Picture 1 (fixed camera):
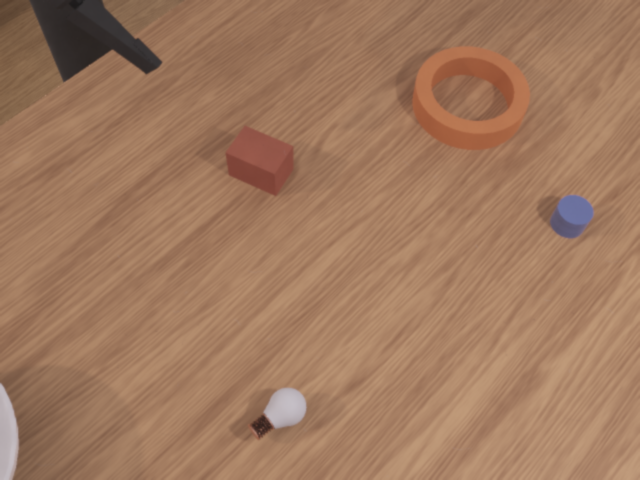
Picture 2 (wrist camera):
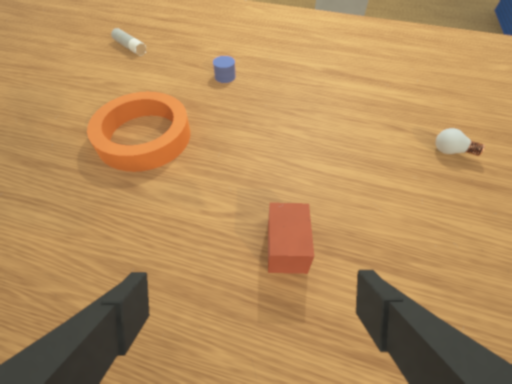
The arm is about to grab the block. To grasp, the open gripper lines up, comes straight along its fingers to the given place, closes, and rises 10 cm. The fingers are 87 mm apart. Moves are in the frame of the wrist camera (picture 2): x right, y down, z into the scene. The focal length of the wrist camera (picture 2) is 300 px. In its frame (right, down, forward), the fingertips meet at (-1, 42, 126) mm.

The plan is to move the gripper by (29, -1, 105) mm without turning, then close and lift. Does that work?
Yes

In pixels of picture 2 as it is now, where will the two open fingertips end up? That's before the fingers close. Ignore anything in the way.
(235, 247) and (348, 246)

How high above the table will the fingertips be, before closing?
28 mm

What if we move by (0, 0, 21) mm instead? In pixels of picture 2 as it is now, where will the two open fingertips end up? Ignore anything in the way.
(164, 279) and (342, 277)

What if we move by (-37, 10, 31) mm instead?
(100, 293) and (266, 291)
